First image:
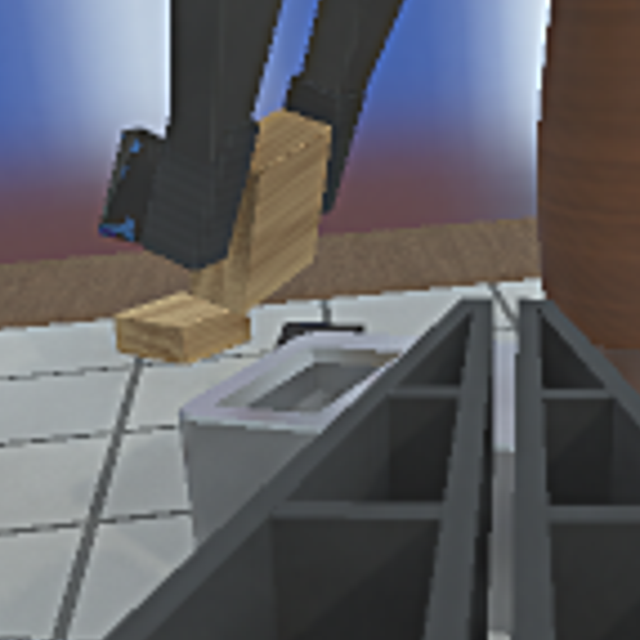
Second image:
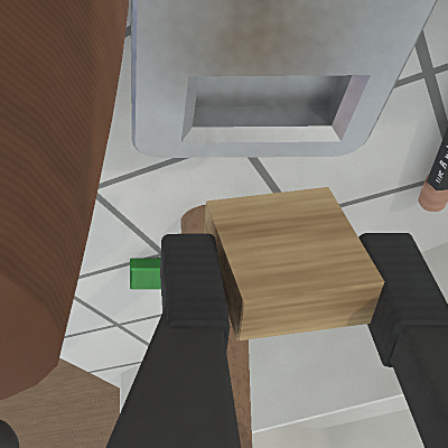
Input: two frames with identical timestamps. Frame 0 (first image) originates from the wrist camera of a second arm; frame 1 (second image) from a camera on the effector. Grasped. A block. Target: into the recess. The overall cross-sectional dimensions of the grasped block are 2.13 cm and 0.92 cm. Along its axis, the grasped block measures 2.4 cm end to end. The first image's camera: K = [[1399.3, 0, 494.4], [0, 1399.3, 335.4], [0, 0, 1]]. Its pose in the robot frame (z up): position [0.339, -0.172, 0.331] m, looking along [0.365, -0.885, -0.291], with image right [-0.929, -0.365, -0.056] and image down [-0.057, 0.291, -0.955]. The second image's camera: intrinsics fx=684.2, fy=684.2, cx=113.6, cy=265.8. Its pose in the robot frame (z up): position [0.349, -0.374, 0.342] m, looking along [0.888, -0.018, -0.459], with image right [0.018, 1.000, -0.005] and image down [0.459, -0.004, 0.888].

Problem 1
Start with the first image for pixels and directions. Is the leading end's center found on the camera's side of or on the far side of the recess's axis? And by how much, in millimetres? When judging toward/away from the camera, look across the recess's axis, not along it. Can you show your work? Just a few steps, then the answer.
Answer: The first image: leading end at (253, 278), recess at (312, 377)
The second image: leading end at (264, 213), recess at (269, 111)
Let g be the gap along the axis, d the offset away from the first image's camera, and s the offset to the right in the first image
s ≈ -7.4 mm
In the first image it looks 16.0 mm out along the axis: 0.95 g + 0.31 d + 0.01 s = 16.0
In the second image it looks -3.1 mm across the axis (right is positive): -0.96 d - 0.28 s = -3.1
Solving: g = 15.2 mm, d = 5.4 mm
=> Far side, 5.4 mm
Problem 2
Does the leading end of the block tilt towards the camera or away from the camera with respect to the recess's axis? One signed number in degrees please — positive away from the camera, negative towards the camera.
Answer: 17
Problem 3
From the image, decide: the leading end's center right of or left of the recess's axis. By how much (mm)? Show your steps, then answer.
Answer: Leading end at (253, 278), recess at (312, 377)
Gap along the axis ≈ 15.2 mm
Pushed straight in, it lands at (263, 372)
Its miss has a component of 48.1 px left
Scale that way ≈ 6.53 px/mm
Offset = 48.1 / 6.53 = 7.4 mm
=> Left, 7.4 mm
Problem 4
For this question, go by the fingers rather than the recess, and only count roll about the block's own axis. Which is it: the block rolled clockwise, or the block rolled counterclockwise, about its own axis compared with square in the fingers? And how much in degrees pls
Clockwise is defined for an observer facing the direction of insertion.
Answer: Counterclockwise, 1°
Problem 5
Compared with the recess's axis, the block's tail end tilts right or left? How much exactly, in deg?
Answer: Right, 11°
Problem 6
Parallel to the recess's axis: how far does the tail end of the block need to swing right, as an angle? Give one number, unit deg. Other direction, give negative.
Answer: -11
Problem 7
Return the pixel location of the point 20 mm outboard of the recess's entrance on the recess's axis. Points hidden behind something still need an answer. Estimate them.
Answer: (300, 250)
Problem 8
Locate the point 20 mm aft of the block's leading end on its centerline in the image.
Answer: (267, 160)
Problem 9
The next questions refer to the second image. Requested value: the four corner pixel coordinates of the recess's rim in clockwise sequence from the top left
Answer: (199, 85), (354, 83), (332, 134), (192, 135)
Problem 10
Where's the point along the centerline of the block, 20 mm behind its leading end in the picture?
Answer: (301, 296)
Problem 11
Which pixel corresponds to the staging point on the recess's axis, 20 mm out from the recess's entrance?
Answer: (281, 209)
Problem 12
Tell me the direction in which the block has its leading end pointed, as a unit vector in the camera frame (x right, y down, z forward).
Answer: [-0.13, -0.69, 0.71]
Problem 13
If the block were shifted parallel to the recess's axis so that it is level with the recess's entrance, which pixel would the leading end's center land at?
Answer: (256, 143)
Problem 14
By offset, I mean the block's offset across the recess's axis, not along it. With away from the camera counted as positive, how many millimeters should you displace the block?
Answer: -8.6 mm
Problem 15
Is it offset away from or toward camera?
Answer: Away
